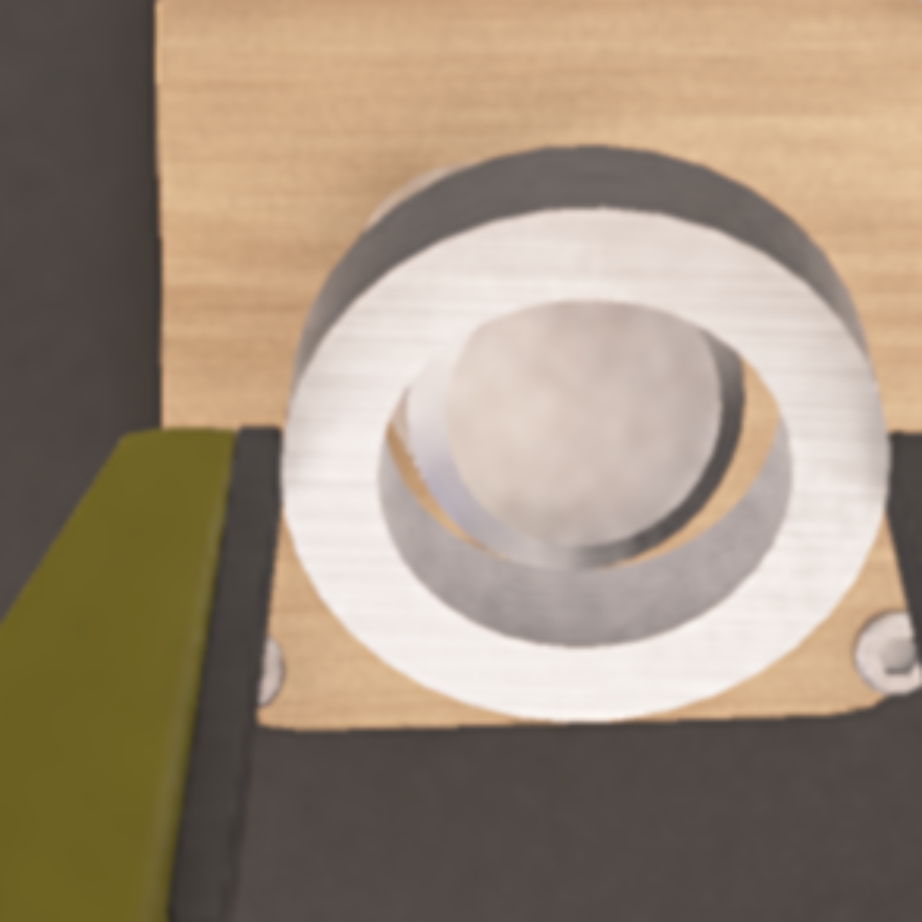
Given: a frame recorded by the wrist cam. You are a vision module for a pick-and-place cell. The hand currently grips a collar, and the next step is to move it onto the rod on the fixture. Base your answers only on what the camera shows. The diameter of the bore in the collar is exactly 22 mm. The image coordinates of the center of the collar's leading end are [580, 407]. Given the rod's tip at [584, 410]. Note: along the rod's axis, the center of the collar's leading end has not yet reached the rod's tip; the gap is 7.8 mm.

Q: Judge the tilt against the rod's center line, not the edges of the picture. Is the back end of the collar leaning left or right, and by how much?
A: Left, 8°

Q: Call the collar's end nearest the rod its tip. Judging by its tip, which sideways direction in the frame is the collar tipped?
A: Right

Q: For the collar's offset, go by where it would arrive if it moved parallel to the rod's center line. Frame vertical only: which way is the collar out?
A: Toward the top

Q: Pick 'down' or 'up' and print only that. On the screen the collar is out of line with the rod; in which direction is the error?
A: up

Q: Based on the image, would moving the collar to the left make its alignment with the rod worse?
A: Yes

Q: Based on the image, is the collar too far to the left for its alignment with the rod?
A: Yes

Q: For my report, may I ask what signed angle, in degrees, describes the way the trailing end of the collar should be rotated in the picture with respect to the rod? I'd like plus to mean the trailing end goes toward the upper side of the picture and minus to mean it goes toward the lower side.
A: +20°

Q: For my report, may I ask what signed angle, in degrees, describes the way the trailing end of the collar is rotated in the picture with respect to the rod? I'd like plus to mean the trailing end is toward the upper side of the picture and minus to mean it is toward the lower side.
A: -20°
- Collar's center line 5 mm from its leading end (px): [583, 455]
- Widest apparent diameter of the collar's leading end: 579 px
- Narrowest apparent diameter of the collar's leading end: 495 px
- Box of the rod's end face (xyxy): [446, 272, 720, 545]
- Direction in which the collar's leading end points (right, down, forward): [0.00, -0.58, 0.82]
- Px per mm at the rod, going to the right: 16.9
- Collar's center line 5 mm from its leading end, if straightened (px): [597, 424]
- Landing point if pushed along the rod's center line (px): [557, 381]
